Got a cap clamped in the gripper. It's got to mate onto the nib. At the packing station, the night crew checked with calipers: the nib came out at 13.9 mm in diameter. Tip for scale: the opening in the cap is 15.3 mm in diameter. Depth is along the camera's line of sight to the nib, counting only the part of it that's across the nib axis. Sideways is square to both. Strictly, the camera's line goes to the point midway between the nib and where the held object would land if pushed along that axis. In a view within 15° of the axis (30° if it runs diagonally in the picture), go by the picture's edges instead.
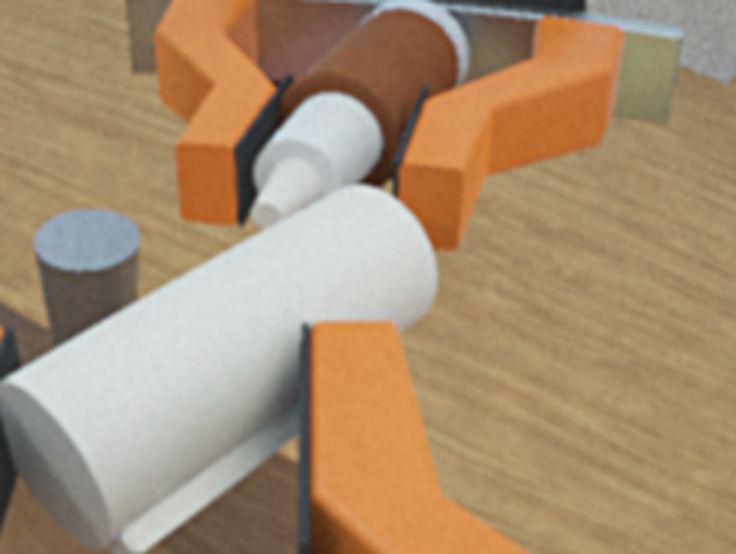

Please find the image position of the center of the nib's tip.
(266, 216)

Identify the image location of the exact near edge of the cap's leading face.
(409, 210)

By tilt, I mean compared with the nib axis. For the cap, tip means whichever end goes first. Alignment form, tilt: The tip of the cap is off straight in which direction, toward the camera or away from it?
The tip is off straight by 12° toward the camera.

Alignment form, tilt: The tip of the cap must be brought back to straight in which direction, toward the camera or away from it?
The tip must be brought back 12° away from the camera.

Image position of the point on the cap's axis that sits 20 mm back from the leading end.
(256, 332)

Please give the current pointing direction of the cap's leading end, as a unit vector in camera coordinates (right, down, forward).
[0.65, -0.48, 0.58]

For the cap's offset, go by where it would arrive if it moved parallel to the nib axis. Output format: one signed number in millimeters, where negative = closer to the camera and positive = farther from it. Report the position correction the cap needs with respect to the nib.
9.3

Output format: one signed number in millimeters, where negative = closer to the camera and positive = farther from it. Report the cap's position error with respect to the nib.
-9.3

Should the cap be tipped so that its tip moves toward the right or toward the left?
Its tip should move toward the left.

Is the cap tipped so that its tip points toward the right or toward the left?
Its tip points toward the right.

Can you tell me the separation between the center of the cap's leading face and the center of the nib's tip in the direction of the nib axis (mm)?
5.7

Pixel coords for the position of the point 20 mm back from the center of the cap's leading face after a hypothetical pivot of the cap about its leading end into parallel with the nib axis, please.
(316, 352)

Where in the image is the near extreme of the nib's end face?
(274, 205)

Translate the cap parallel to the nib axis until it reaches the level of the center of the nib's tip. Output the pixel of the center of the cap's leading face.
(391, 233)

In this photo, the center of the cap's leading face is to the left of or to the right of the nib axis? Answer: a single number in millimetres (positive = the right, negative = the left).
13.5

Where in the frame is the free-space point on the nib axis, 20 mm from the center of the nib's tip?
(195, 299)

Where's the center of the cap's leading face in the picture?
(377, 255)

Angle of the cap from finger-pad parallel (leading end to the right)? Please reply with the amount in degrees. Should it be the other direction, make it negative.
42
